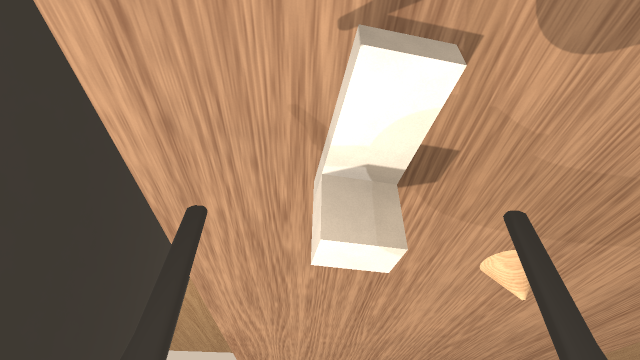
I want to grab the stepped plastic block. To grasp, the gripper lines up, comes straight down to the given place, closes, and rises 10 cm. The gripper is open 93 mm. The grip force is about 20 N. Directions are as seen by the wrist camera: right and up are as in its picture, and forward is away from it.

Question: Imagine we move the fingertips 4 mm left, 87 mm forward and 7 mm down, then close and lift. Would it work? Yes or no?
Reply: Yes
